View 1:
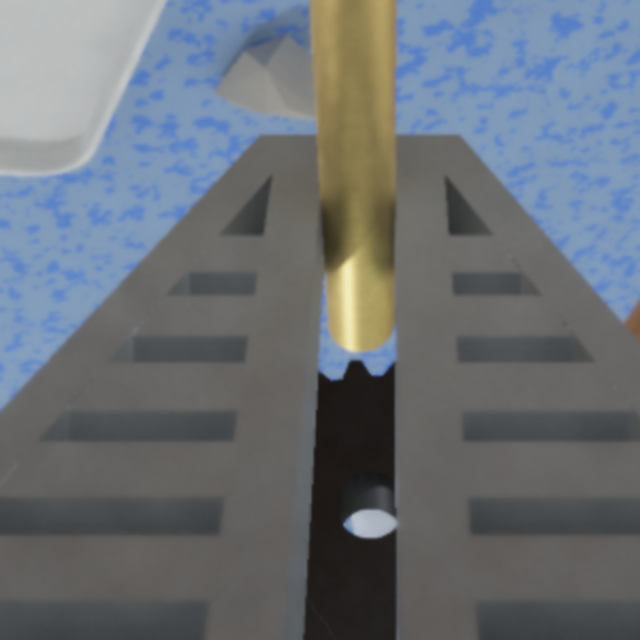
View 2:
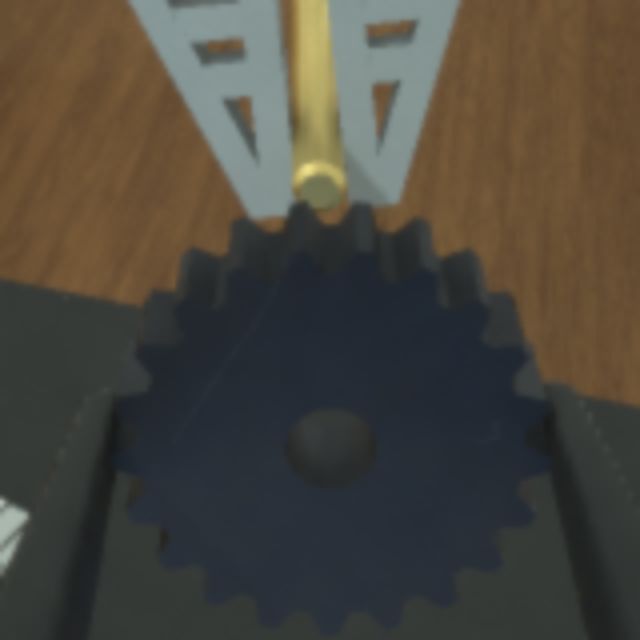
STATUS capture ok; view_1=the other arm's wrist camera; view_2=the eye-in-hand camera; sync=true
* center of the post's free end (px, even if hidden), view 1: x=361, y=328
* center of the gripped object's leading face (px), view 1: x=370, y=504
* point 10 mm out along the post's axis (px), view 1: x=363, y=396
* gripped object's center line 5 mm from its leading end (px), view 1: x=370, y=528
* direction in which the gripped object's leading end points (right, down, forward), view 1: [0.00, -0.73, -0.69]
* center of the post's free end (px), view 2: x=318, y=190
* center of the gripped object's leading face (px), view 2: x=329, y=389
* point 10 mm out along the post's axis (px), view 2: x=319, y=240
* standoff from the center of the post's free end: 31.6 mm
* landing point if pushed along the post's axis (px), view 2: x=324, y=202
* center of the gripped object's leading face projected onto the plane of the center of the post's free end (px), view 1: x=366, y=314
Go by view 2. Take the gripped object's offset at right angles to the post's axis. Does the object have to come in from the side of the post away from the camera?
Yes
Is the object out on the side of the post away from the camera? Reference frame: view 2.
Yes
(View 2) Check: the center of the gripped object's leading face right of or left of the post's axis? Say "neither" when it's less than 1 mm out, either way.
neither
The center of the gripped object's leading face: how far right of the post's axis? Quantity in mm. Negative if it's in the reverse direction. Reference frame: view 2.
0.5
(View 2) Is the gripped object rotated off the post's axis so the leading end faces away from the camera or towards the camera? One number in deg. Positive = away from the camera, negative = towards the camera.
0
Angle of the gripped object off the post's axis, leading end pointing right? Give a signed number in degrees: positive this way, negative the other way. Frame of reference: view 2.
0
